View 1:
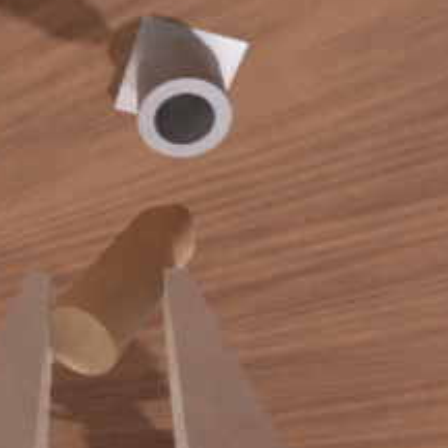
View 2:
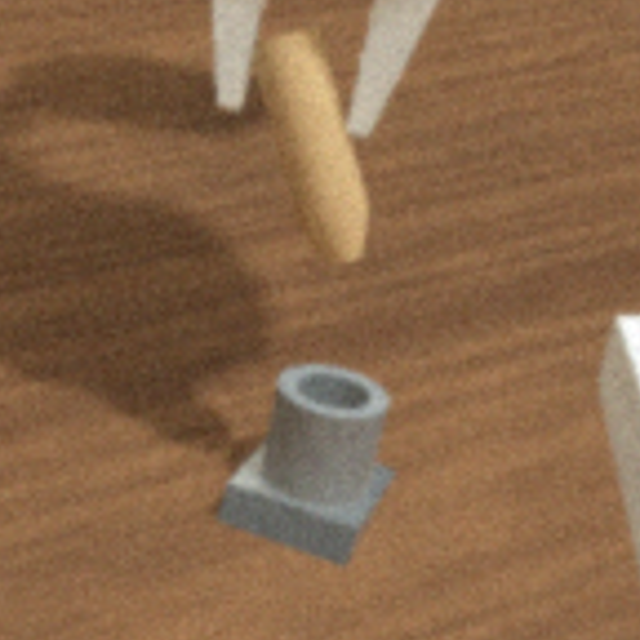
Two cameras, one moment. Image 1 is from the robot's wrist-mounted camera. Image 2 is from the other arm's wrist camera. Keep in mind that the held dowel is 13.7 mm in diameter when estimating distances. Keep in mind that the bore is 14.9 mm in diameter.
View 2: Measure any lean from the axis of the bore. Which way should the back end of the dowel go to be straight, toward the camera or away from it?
Toward the camera, by 11.3°.

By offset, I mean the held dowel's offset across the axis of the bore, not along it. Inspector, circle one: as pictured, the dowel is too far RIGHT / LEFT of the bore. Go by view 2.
Left

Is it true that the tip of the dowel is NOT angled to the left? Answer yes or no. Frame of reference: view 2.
yes

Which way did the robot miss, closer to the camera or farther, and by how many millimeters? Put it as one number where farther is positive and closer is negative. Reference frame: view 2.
-5.1 mm
